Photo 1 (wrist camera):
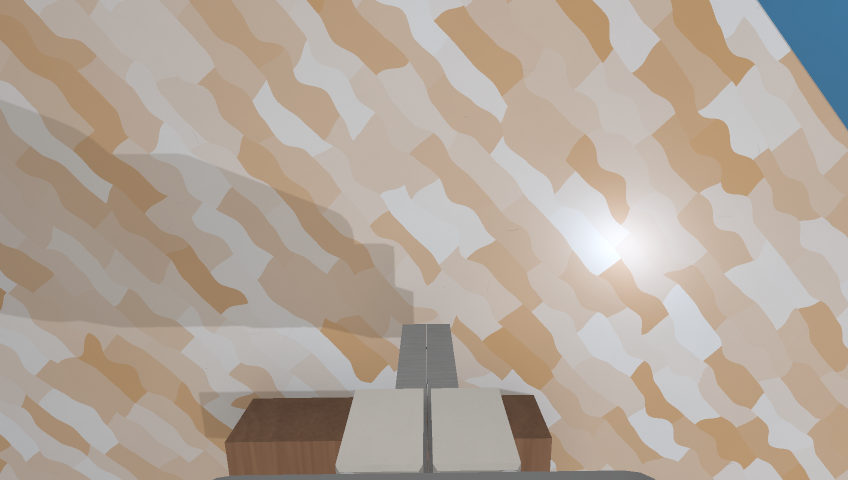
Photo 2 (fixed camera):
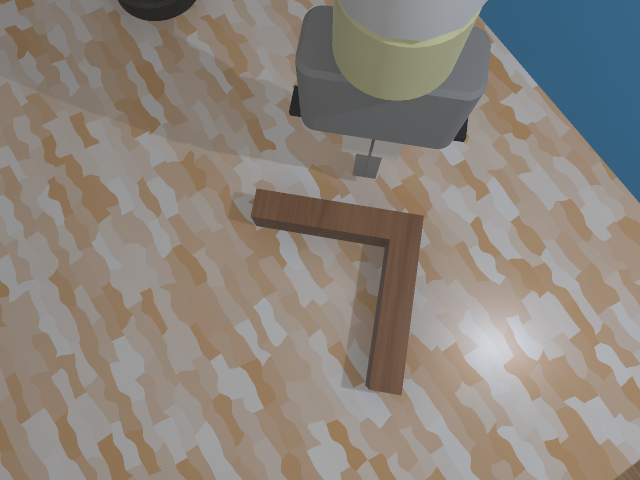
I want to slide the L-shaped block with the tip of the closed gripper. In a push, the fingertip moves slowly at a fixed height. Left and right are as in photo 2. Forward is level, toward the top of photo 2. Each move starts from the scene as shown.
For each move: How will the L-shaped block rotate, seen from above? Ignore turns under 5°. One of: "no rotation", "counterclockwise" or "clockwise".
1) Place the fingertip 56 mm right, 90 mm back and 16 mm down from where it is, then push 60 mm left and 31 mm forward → counterclockwise
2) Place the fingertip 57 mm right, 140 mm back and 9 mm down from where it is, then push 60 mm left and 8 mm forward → clockwise
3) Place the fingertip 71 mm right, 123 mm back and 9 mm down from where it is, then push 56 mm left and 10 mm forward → clockwise
